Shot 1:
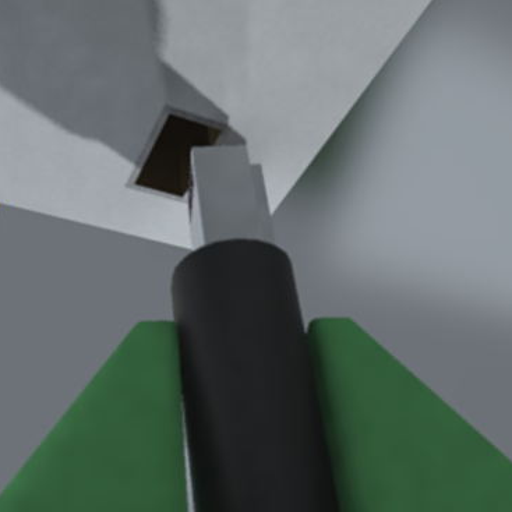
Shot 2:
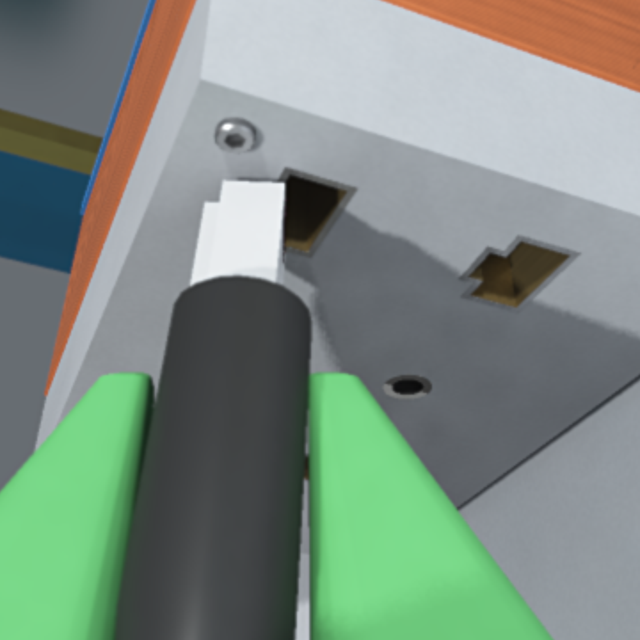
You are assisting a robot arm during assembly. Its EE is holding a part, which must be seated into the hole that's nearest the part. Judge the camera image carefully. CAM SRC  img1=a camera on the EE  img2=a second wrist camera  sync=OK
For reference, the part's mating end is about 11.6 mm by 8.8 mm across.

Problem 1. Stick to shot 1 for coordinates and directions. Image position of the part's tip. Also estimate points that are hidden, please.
[215, 178]
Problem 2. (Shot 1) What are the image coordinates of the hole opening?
[176, 158]
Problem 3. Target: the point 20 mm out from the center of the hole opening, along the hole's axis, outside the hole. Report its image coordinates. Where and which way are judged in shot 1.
[187, 284]
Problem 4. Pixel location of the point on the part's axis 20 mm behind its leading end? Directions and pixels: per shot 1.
[235, 314]
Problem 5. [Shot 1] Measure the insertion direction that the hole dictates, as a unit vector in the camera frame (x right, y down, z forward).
[-0.07, -0.86, 0.51]
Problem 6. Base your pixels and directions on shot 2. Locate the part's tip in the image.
[255, 218]
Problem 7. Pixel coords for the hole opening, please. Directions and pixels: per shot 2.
[299, 214]
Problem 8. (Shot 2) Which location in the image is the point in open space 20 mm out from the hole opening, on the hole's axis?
[294, 365]
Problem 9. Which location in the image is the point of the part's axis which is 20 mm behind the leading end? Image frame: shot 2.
[238, 364]
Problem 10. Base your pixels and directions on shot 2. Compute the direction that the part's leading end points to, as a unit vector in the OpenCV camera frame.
[0.05, -0.73, 0.69]
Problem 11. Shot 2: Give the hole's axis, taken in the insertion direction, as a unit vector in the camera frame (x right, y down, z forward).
[0.02, -0.78, 0.62]
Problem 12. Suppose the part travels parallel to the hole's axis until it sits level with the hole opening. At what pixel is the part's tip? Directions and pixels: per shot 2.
[256, 205]
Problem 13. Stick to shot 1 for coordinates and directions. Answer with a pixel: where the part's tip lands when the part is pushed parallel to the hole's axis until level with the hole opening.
[213, 166]
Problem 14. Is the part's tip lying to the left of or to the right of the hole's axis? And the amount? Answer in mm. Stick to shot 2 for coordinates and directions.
Left, 4.9 mm
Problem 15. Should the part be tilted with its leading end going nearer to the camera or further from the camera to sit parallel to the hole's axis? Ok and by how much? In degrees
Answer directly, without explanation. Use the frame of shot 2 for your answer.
Nearer, 5°
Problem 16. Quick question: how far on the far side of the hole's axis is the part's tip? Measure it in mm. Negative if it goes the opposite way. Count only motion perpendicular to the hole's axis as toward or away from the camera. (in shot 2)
-1.4
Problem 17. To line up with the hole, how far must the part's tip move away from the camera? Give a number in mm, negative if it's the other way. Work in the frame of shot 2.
1.4
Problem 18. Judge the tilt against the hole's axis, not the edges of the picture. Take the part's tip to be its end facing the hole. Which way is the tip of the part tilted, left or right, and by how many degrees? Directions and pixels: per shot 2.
Right, 2 degrees
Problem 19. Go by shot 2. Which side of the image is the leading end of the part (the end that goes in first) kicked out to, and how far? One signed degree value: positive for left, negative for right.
-2°
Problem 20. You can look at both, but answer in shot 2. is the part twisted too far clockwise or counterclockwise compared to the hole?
counterclockwise
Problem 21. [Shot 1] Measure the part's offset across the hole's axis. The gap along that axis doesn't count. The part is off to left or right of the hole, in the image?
Right
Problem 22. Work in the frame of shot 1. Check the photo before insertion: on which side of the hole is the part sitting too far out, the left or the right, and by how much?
The right, 4.6 mm
